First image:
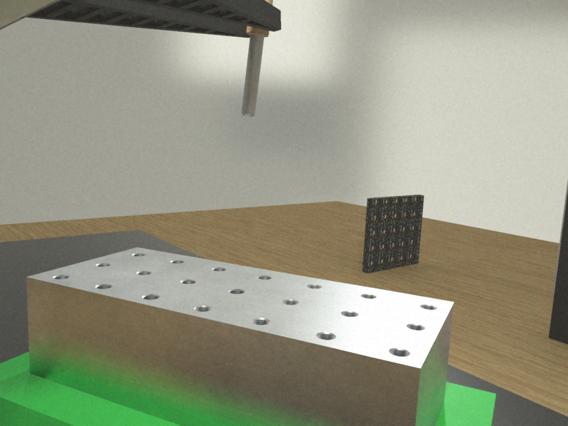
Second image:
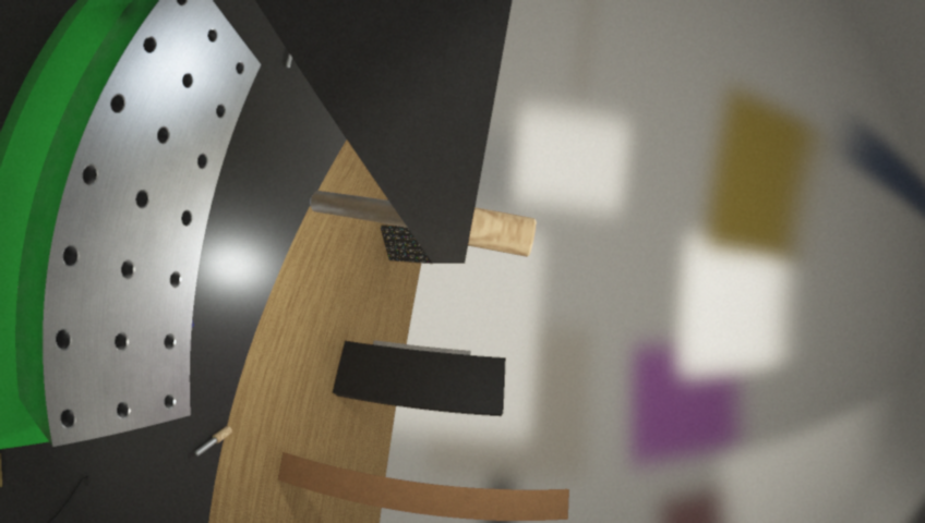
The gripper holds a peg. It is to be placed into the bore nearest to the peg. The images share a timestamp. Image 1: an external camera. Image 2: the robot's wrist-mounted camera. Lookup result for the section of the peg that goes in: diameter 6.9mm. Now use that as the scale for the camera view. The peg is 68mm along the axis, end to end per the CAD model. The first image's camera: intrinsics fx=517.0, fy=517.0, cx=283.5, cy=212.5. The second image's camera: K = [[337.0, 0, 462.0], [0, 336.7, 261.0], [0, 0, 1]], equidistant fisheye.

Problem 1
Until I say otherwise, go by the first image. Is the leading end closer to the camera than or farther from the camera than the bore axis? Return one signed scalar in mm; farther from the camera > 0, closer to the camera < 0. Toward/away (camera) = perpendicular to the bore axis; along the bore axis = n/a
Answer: 6.1
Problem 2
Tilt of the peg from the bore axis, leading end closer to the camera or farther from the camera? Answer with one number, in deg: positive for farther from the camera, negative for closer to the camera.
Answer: 5
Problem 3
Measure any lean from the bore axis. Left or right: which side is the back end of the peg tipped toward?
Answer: Right
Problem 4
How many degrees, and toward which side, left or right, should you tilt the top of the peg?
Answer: 5 degrees, left
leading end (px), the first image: x=247, y=116
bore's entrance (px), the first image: x=236, y=291
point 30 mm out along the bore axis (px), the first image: x=238, y=234
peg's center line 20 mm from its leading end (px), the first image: x=252, y=75
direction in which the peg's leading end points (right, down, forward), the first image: [-0.13, 0.96, 0.24]
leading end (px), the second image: x=313, y=200
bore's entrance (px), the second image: x=142, y=199
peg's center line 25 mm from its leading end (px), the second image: x=384, y=211
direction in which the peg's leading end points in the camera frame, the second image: [-0.98, -0.19, 0.10]
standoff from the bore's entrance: 89.5 mm
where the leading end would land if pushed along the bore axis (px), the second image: x=153, y=202
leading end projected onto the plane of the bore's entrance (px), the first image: x=242, y=287
